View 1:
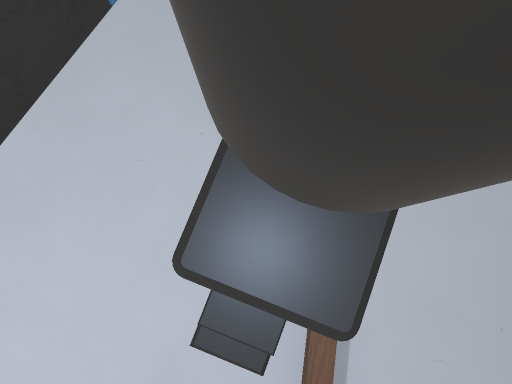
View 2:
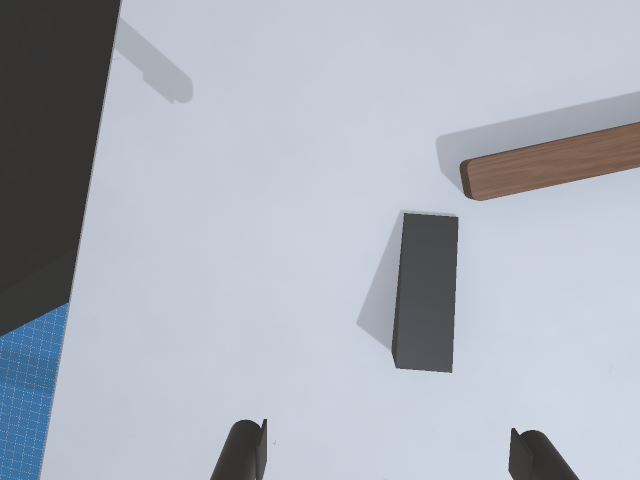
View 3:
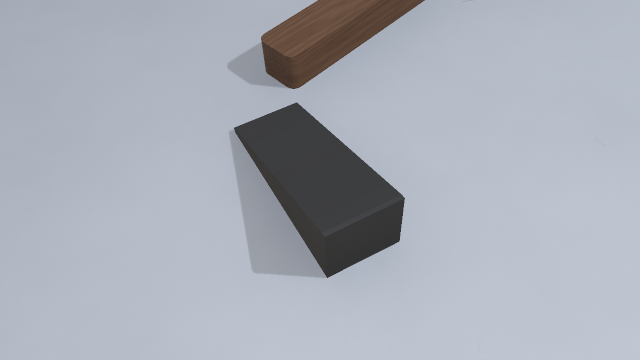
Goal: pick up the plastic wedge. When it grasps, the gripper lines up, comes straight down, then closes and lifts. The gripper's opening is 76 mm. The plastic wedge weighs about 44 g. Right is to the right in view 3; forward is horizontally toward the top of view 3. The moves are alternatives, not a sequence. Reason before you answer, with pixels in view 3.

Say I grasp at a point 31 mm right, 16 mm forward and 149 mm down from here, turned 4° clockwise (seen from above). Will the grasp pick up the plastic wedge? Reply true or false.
Open fingertips: (225, 203) and (399, 131)
Their height above the table: 27 mm
Way in: clear.
Between the pads: nothing. They close 4 mm short of it.
Answer: false

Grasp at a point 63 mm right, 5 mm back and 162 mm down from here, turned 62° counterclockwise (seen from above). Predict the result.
Open fingertips: (388, 155) and (419, 322)
Their height above the table: 14 mm
Way in: clear.
The fingers overlap it by 15 mm from their tips.
They meet a corner or a slope.
That's too steep for friction to hold.
Answer: It slips out as the fingers close.

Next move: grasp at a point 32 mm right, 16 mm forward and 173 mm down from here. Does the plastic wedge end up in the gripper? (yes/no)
Open fingertips: (240, 244) and (394, 164)
Their height above the table: 3 mm
Way in: clear.
The fingers overlap it by 20 mm from their tips.
Width at the pads: 33 mm
Once gripped, the pads press on it head-on.
Weight: about 44 g
Center of mass: (323, 187), 2 mm horizontally from the middle of where it's gripped
The pads can hold that.
Answer: yes
